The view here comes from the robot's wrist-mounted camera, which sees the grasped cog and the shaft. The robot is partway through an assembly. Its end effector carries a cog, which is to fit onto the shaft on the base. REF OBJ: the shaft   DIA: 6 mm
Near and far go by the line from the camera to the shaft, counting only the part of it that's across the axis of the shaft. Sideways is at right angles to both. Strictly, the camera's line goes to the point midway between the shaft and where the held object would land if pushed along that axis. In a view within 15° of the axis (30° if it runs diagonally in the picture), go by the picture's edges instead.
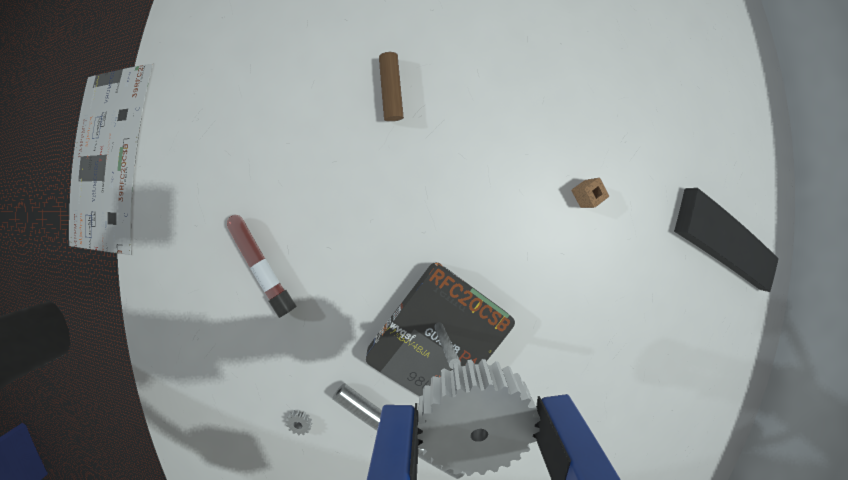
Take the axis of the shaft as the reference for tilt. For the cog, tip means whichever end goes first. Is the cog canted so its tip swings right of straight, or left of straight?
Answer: Right
